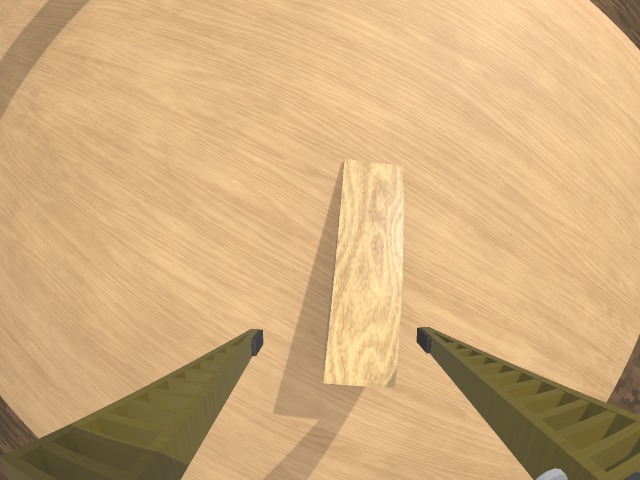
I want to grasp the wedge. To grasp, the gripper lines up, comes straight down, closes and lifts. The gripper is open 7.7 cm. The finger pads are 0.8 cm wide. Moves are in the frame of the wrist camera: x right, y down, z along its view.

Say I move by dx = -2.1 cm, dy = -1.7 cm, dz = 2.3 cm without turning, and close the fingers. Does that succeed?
No

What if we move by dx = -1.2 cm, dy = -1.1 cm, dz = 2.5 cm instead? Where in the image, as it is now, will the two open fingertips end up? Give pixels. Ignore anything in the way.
(249, 304) and (384, 304)

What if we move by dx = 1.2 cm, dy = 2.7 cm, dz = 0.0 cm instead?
(287, 385) and (433, 380)

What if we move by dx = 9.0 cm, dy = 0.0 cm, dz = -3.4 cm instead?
(467, 354) and (589, 332)

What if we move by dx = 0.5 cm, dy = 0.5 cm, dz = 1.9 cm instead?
(279, 335) and (415, 333)

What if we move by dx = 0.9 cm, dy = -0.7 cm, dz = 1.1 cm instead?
(282, 317) and (426, 314)

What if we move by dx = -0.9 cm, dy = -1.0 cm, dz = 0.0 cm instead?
(245, 316) and (401, 315)

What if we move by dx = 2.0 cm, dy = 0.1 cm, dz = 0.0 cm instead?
(304, 339) and (452, 334)
